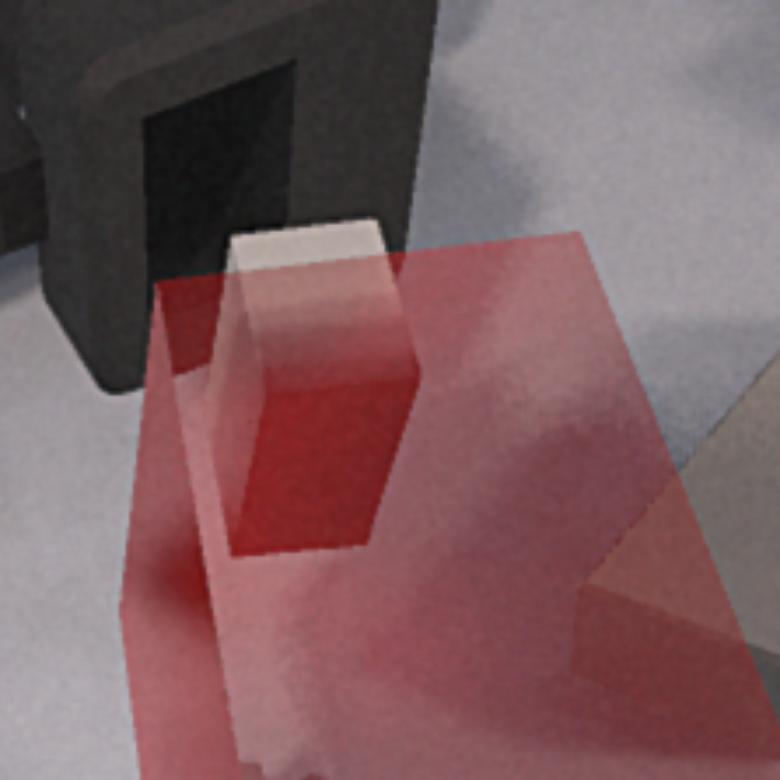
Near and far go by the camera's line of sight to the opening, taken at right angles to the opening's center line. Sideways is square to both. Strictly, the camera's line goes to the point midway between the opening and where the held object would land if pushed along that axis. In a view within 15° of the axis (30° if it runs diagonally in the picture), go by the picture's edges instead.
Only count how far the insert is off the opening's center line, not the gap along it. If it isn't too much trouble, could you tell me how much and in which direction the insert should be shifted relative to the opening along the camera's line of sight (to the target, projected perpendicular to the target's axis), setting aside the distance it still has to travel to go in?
2.8 mm toward the camera

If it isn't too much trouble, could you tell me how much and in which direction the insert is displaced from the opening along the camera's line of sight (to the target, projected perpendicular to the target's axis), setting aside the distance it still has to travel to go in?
2.8 mm away from the camera

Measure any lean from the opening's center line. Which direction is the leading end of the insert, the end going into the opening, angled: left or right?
right

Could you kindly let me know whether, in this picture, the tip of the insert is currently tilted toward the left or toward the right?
The tip is tilted toward the right.

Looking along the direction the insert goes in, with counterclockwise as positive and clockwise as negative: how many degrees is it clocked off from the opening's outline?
-7°

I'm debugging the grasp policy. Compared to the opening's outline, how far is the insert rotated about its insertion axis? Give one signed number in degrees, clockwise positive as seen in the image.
7°
